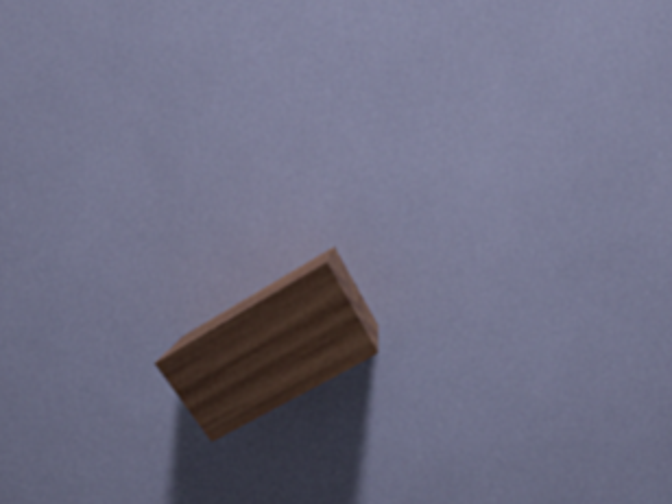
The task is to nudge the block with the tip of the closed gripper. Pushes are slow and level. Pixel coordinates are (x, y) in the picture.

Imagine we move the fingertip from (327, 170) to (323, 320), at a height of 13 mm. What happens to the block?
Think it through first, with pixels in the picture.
In the picture, it goes mostly down.
The center of mass is at (273, 343). Projected to the push's height, it's at (276, 337).
The push's line passes right of the center of mass.
Pushing down, right of the center of mass, turns it clockwise.
Answer: It slides, and turns clockwise by about 25° (seen from above).
